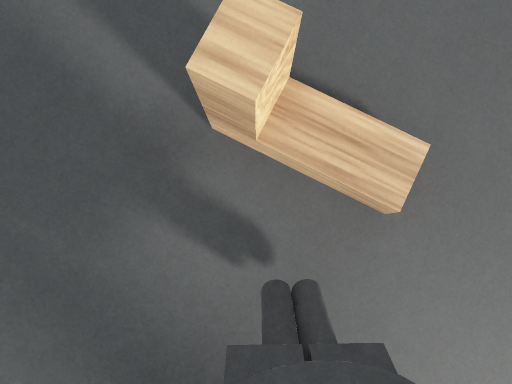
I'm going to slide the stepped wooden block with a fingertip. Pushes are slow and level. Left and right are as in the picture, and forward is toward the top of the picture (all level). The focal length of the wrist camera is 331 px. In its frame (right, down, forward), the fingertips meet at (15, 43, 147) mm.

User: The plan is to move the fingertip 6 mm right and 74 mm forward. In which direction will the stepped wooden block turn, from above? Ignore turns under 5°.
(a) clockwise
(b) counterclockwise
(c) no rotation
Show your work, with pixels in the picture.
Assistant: The push goes from (290, 290) to (302, 128).
In the picture, it goes mostly up.
The center of mass is at (290, 113). Projected to the push's height, it's at (288, 120).
The push's line passes right of the center of mass.
Pushing up, right of the center of mass, turns it counterclockwise.
Answer: b
